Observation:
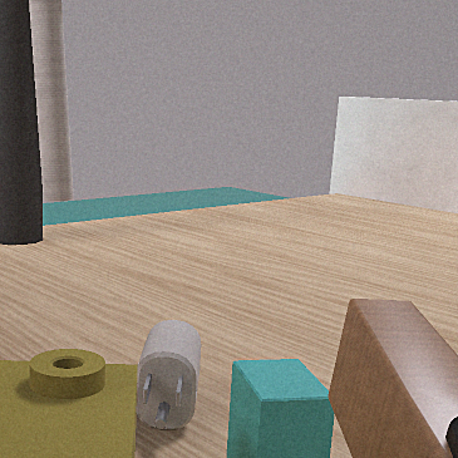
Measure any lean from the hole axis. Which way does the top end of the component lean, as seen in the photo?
Left
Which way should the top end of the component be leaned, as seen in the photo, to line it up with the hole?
Right
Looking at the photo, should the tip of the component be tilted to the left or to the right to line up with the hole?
To the left.
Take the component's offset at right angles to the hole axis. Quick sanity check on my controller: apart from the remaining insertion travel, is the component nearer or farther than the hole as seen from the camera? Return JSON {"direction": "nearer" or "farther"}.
{"direction": "nearer"}
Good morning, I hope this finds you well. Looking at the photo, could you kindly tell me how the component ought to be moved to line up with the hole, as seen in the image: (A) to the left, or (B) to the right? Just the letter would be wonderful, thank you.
B
